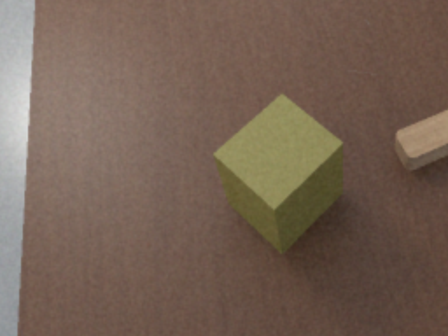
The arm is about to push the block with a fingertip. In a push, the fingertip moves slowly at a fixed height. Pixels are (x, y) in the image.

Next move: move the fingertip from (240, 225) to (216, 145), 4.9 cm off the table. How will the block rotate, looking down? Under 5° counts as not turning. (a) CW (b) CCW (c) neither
a
